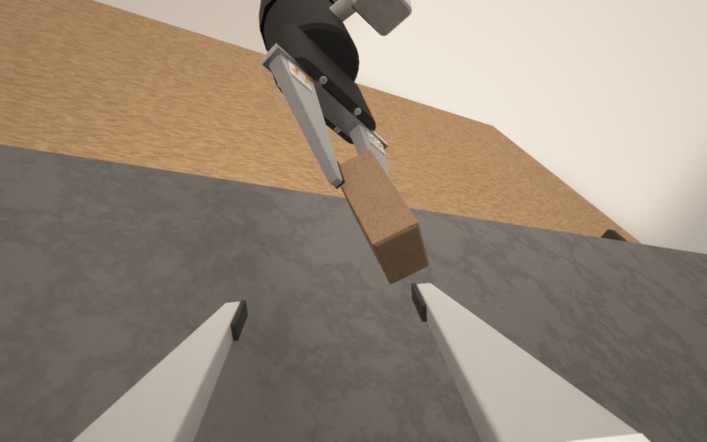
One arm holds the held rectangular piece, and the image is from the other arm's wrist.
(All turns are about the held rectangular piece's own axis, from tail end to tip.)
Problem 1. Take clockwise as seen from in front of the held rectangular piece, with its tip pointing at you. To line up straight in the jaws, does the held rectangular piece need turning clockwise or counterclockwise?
counterclockwise
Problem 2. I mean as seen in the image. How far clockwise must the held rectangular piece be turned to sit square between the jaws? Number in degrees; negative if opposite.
-24
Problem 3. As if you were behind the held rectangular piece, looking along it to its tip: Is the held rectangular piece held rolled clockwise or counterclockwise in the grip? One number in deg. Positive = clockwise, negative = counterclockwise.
-24
